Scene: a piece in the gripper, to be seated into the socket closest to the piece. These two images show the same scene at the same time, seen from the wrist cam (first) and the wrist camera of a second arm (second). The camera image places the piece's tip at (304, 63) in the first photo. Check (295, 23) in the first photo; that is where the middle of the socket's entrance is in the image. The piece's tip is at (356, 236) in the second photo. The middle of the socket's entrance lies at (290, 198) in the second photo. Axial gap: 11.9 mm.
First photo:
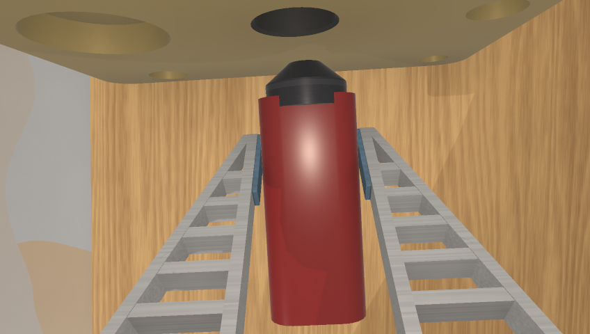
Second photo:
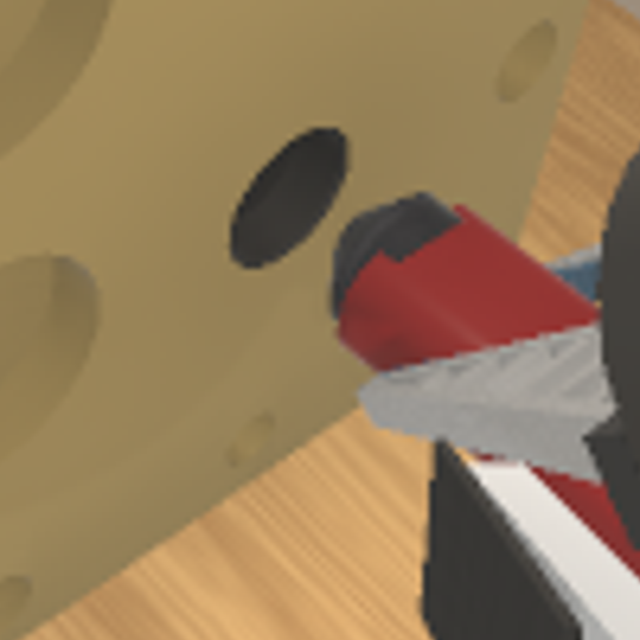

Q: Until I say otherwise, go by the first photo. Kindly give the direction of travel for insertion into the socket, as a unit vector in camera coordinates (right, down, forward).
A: [-0.06, -1.00, -0.04]
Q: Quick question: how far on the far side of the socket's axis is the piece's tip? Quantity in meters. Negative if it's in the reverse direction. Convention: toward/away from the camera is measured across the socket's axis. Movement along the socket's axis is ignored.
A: 0.0001
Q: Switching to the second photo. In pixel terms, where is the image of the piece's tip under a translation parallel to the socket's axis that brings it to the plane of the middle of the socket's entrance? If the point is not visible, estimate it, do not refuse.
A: (300, 193)
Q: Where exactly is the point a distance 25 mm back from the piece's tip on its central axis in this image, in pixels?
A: (479, 334)
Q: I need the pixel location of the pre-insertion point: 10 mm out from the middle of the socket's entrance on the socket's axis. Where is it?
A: (337, 235)
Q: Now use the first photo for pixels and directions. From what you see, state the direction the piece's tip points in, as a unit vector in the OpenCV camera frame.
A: [-0.06, -1.00, -0.04]
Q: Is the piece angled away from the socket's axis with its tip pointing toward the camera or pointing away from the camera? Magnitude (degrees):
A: 0 deg
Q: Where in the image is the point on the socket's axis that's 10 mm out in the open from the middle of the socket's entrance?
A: (296, 57)
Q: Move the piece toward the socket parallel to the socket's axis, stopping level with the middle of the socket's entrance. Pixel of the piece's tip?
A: (302, 23)
